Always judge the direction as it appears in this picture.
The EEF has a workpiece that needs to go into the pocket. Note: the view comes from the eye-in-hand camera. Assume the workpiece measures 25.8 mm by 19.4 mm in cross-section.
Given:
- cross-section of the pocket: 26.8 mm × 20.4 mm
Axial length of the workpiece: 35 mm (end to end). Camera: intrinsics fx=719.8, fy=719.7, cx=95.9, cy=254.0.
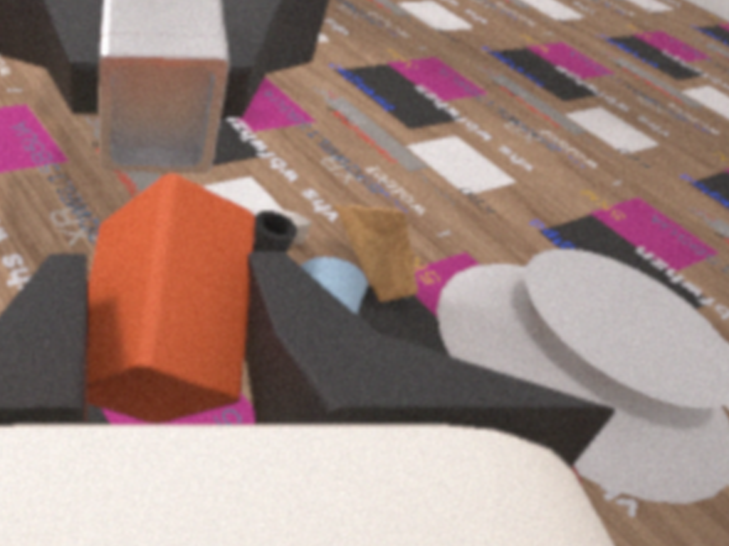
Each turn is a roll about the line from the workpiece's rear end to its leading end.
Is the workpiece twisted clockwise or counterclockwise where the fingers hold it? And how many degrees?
Clockwise, 29°
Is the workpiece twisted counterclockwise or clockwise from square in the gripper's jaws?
Clockwise
